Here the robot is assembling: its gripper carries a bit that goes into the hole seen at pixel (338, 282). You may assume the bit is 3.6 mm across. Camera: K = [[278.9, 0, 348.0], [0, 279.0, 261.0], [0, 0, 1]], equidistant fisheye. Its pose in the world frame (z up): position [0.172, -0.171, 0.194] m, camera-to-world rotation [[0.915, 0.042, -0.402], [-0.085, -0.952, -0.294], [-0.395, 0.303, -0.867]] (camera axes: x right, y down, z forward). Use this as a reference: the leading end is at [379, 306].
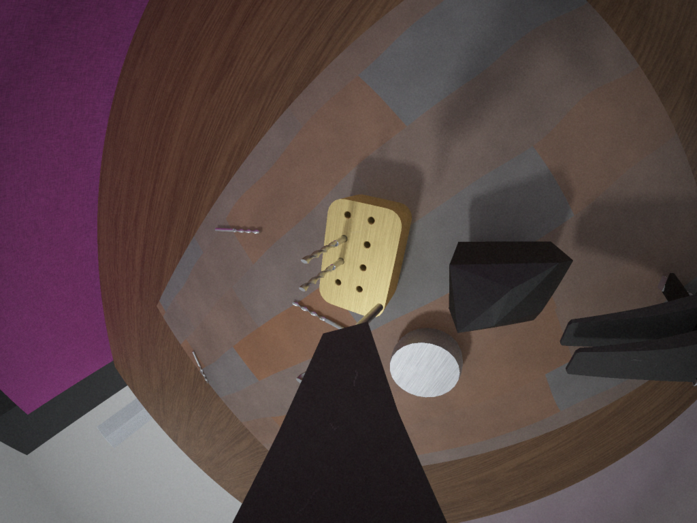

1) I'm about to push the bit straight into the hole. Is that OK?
Not yet. Swing the bit's tail end 5.2° right and 2.6° down in the image, pivoting on its leading end. Move the bit 3.8 cm left and 0.9 cm down in the image. Then slide it straight in.
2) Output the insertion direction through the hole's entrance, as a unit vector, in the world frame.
[0.00, 0.00, -1.00]
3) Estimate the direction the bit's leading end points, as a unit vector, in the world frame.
[0.09, -0.05, -0.99]
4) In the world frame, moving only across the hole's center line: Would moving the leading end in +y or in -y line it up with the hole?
-y
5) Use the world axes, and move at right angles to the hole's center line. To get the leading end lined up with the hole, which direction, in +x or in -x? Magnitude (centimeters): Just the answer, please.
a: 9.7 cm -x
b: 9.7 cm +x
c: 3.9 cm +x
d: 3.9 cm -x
d
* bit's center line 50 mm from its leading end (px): [317, 367]
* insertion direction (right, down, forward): [0.40, -0.30, 0.87]
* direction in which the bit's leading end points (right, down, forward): [0.48, -0.25, 0.84]
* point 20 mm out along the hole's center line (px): [322, 295]
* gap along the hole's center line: 3.7 cm
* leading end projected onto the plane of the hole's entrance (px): [399, 277]
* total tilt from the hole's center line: 5.9°
